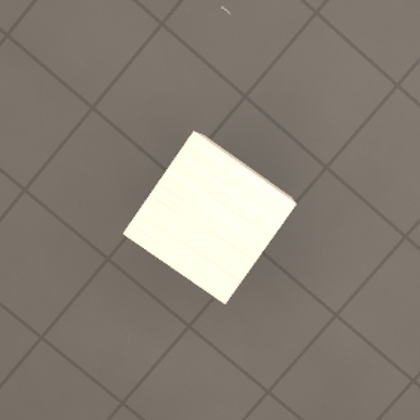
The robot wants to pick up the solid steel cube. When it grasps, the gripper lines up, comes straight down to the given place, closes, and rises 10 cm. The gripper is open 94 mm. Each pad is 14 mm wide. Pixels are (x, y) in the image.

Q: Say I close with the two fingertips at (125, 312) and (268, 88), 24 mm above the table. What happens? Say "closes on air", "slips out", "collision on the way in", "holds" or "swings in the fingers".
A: holds
